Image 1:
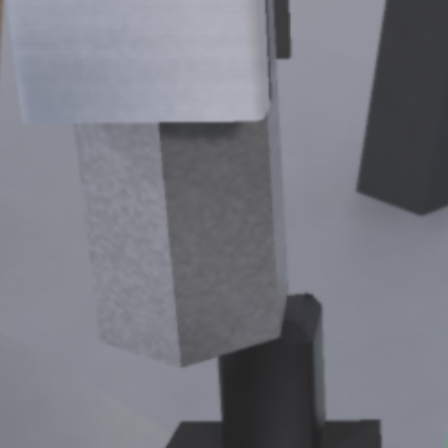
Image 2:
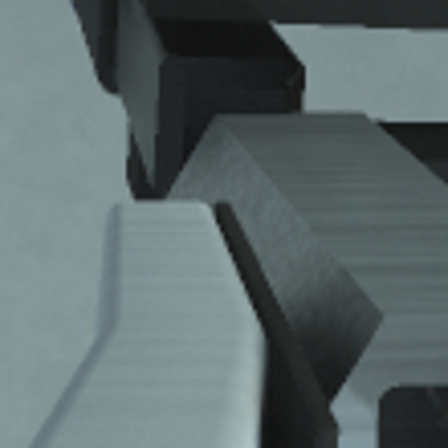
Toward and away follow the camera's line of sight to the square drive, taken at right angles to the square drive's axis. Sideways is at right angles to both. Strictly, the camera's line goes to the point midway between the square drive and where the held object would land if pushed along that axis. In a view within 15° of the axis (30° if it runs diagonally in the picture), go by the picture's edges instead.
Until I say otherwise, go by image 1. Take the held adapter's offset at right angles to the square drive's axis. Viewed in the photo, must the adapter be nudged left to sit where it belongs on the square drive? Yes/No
No

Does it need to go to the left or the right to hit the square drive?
right

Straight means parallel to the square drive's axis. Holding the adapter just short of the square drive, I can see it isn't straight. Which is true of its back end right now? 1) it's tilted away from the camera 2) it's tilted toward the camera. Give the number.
2

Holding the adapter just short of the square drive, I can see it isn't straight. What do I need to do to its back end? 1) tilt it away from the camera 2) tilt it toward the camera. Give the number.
1

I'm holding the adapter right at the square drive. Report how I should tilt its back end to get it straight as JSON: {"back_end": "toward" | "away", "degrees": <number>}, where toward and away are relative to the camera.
{"back_end": "away", "degrees": 4}

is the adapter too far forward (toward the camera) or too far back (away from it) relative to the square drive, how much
too far forward, 2 mm

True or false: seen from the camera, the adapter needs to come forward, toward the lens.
False

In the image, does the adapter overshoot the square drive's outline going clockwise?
No.

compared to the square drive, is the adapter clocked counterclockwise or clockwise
counterclockwise

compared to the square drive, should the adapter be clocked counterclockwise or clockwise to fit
clockwise
